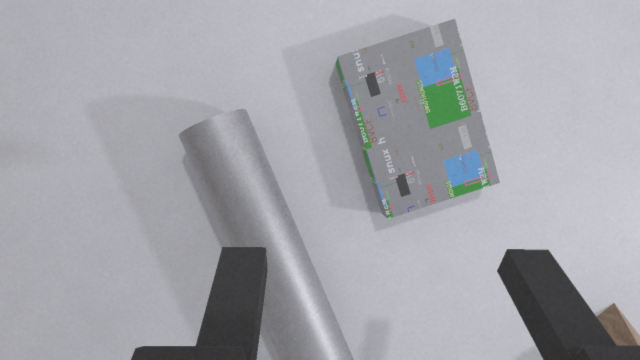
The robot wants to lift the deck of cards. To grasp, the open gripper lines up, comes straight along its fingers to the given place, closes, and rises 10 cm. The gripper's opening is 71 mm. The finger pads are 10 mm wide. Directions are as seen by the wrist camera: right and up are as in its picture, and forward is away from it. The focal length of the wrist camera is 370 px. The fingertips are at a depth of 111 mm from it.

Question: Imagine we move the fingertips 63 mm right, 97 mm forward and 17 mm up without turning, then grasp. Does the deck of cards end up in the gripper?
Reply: No

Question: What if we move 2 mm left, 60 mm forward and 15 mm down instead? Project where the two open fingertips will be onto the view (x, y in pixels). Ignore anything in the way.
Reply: (281, 263) and (434, 264)

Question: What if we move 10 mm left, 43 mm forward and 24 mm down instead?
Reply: (257, 294) and (427, 295)
